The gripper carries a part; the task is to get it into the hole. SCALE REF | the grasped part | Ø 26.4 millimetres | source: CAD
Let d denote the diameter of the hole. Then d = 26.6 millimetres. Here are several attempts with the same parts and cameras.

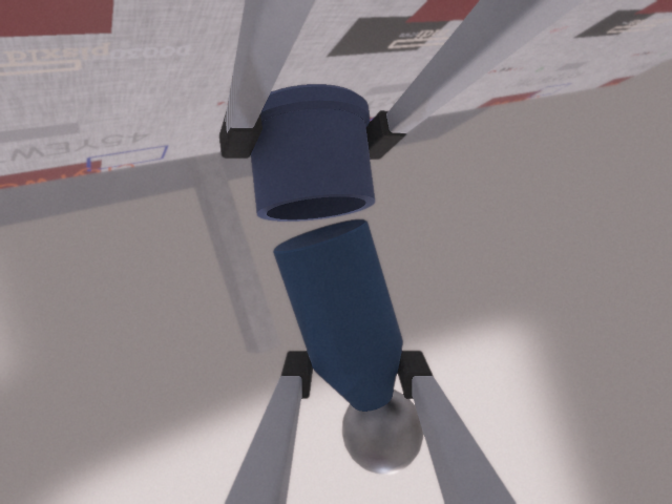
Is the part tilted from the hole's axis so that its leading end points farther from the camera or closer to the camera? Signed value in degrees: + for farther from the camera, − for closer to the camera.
-17
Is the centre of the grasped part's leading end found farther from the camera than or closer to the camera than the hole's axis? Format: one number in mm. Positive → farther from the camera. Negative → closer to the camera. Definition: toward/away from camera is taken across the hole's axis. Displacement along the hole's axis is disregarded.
0

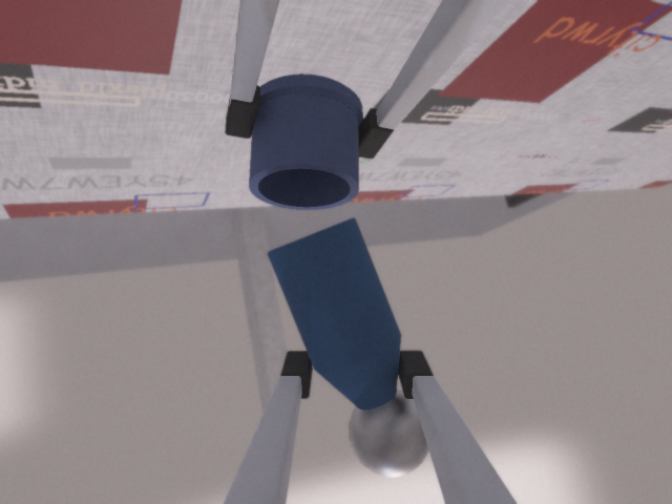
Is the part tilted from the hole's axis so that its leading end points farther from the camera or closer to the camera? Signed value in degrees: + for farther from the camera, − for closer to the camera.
-19
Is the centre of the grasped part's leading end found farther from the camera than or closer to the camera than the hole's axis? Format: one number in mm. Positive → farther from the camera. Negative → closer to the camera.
-2

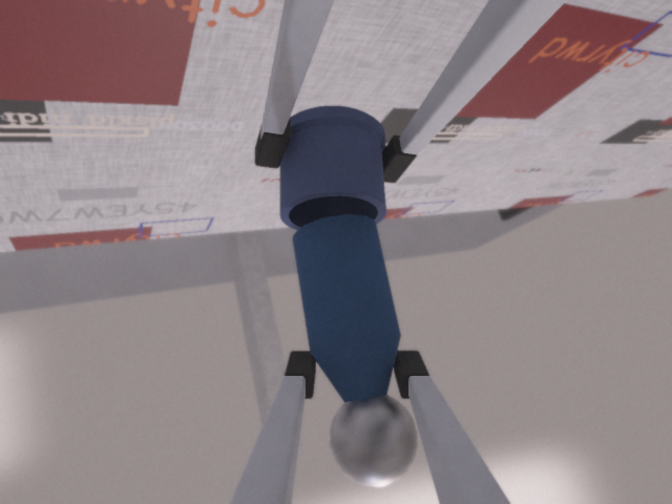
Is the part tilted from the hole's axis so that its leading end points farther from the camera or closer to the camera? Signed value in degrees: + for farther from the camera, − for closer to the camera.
0
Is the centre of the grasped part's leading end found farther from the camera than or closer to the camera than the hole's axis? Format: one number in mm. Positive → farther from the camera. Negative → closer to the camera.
6

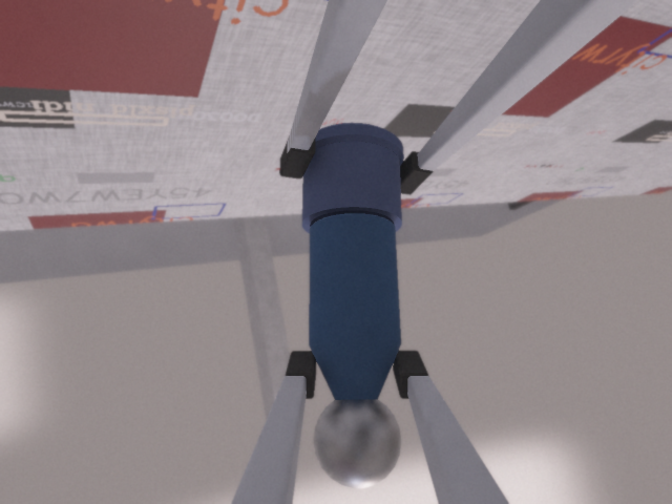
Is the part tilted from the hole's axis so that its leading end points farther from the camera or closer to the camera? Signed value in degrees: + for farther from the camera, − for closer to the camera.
1
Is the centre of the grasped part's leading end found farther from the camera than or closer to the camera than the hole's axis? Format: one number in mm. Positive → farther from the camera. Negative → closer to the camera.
-4

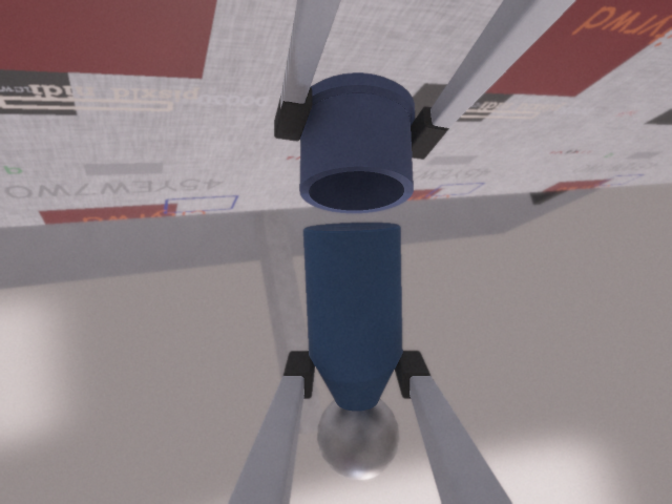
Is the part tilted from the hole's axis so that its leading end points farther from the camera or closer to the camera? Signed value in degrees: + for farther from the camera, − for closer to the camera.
-25
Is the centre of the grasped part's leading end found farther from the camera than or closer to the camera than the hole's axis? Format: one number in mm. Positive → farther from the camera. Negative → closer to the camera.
-1

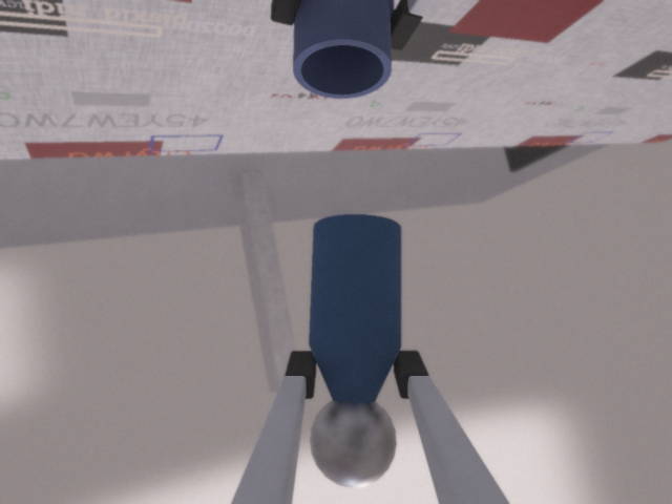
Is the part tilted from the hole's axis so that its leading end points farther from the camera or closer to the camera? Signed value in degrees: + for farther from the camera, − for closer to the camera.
-1
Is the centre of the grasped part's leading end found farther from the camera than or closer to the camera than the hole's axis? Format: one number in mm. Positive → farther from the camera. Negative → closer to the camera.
1
